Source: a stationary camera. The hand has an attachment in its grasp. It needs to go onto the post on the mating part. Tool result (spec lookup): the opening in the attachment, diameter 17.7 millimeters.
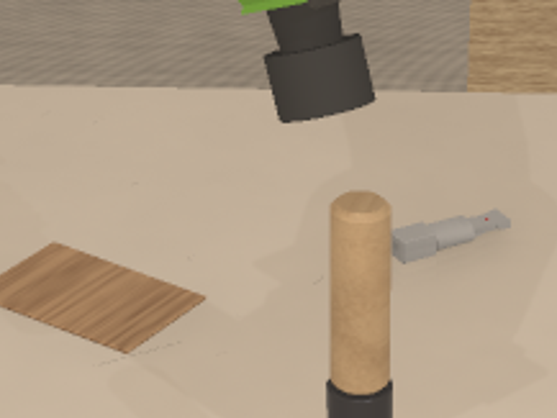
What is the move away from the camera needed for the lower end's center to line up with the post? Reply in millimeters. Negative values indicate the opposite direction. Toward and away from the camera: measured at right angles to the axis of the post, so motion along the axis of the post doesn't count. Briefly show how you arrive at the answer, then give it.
Lower end at (327, 110), post at (360, 201)
Gap along the axis ≈ 22.8 mm
Pushed straight on, it lands at (328, 185)
Its miss has a component of 15.9 px further from the camera
Scale that way ≈ 1.7 px/mm
Offset = 15.9 / 1.7 = 9.4 mm
Final answer: -9.4

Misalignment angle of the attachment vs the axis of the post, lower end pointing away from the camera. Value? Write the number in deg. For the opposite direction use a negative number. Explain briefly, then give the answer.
If it were straight, the attachment would be seen about 64° from end-on
It's seen about 83° from end-on
Its back end leans 83 - 64 = 19° further from the camera, so its lower end points nearer to the camera
Final answer: -19

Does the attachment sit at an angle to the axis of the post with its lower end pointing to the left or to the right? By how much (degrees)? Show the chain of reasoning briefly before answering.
Lower end at (327, 110)
20 mm back along its center line: (310, 37)
If it were straight, that would be at (327, 41)
The difference has a component of 17.5 px to the left
At about 3.73 px/mm, that's 17.5 / 3.73 = 4.7 mm
Its back end leans asin(4.7 / 20) = 14° that way, so its lower end points to the right
Final answer: 14° right

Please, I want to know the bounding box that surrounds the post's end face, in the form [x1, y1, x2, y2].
[336, 190, 384, 213]

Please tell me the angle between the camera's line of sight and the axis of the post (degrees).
62

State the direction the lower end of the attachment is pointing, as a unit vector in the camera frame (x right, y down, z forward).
[0.20, 0.92, 0.35]

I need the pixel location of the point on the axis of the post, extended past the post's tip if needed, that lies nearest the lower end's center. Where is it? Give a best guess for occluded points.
(361, 126)
